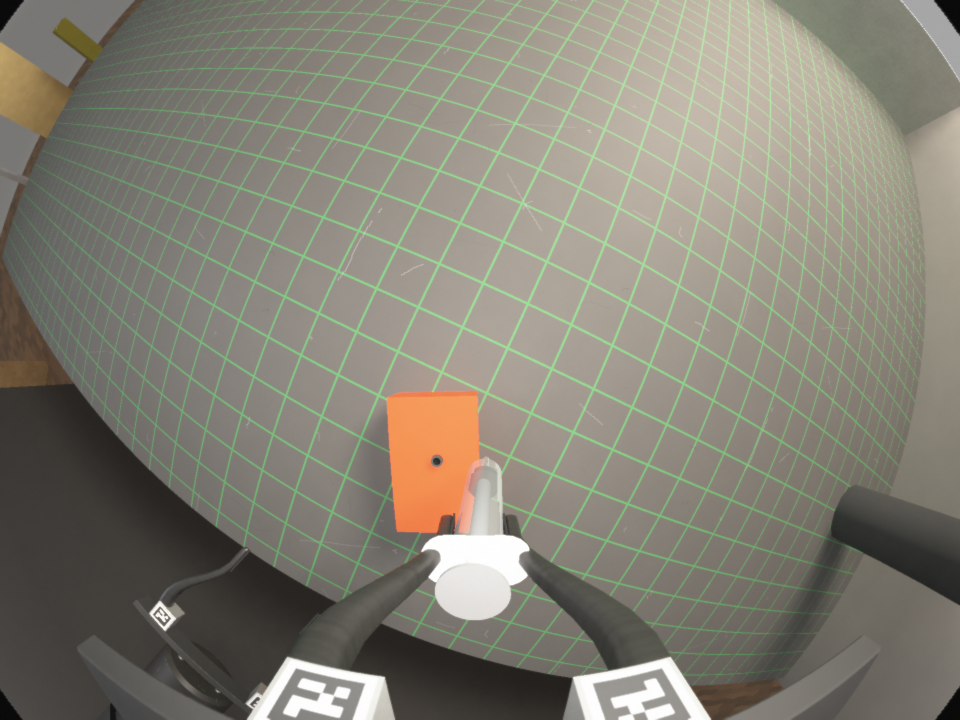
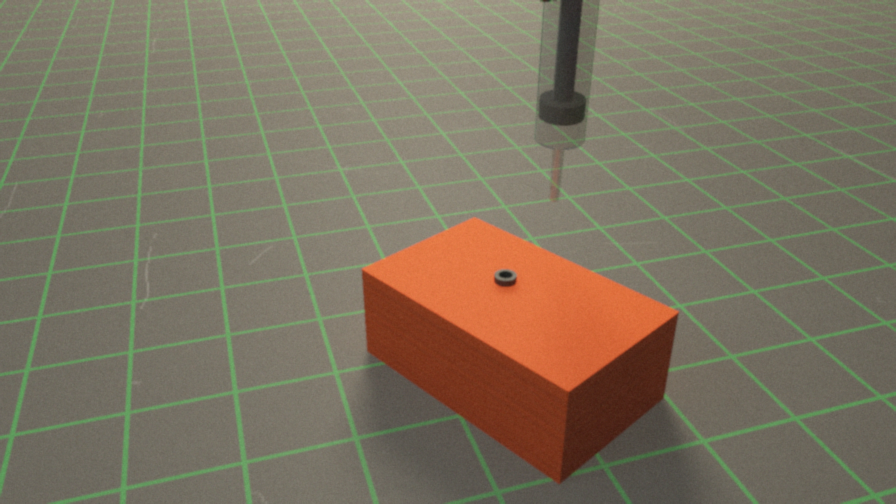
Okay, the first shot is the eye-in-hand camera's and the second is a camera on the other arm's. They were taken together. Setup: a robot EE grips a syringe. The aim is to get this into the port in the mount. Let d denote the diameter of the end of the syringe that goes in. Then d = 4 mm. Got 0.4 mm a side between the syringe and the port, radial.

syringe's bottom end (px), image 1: [486, 459]
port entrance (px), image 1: [436, 461]
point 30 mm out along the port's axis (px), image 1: [430, 477]
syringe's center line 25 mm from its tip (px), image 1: [484, 475]
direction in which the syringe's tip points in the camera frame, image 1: [0.05, -0.06, 1.00]
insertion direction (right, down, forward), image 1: [0.00, 0.00, 1.00]
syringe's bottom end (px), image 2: [554, 199]
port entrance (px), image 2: [505, 274]
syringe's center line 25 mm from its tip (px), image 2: [559, 132]
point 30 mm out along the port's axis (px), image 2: [509, 190]
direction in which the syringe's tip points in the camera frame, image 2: [0.00, 0.83, 0.56]
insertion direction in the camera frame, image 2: [0.00, 0.87, 0.50]
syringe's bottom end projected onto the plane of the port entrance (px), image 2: [551, 238]
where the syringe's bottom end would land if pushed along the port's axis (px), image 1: [485, 452]
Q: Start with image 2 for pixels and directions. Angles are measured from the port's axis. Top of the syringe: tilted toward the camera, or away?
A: Toward
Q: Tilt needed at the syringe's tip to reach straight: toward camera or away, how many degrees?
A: Toward, 4.2°
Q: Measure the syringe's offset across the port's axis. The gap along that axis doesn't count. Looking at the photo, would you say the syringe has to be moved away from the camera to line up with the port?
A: No
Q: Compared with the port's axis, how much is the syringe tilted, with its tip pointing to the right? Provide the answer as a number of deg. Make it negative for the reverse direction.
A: -0.6
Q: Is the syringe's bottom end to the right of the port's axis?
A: yes
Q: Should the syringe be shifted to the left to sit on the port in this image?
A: Yes
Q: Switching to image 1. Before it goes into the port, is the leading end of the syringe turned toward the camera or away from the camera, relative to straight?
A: toward
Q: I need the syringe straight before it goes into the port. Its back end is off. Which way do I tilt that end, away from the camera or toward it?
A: Toward the camera.
